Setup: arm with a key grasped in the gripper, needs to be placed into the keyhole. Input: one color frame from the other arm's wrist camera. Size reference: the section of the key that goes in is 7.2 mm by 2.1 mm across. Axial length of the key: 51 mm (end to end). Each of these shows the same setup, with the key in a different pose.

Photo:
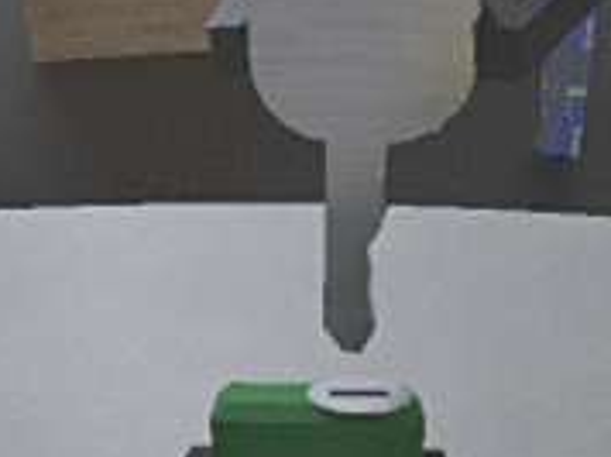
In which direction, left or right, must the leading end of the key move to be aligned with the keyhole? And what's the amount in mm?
Right, 1 mm
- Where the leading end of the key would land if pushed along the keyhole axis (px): (351, 402)

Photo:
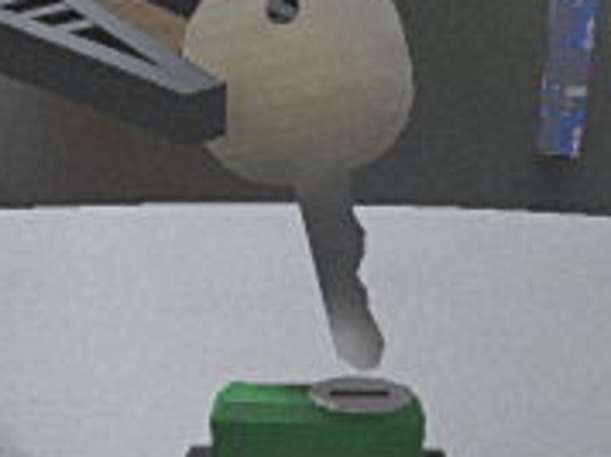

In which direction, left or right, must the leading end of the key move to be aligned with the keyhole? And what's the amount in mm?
Left, 1 mm
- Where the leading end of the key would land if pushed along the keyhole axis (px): (368, 390)

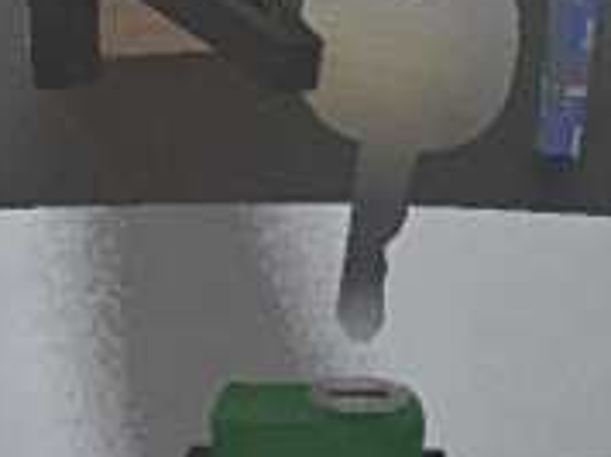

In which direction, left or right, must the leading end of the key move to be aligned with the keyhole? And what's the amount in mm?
0 mm
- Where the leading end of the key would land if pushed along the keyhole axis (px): (358, 384)

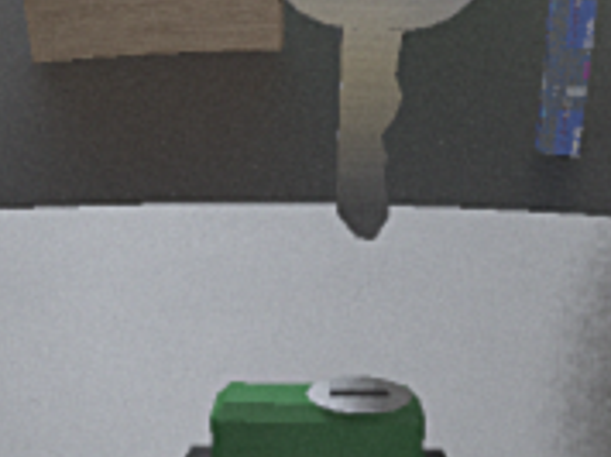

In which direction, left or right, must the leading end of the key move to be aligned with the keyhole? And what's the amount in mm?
0 mm
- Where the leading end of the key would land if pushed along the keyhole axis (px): (359, 393)

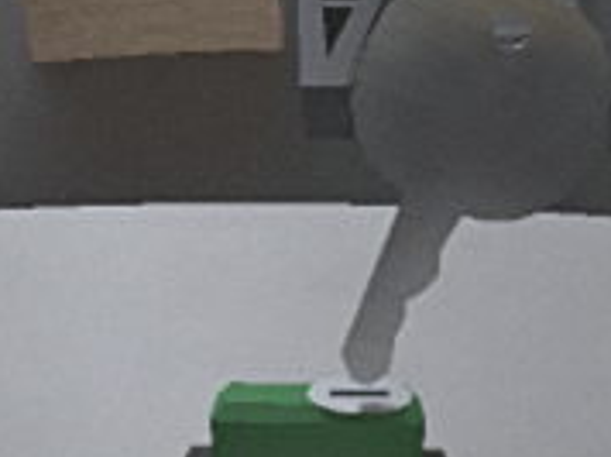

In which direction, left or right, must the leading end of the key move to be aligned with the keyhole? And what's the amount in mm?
0 mm
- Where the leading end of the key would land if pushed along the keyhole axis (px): (360, 399)

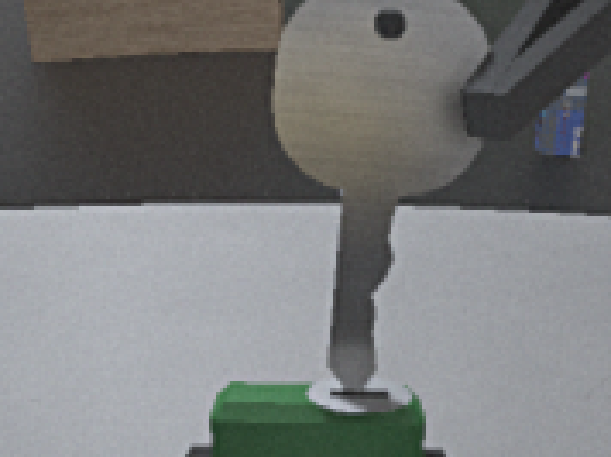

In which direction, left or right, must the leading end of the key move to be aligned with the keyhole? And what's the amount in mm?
Right, 1 mm
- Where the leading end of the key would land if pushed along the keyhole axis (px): (352, 390)
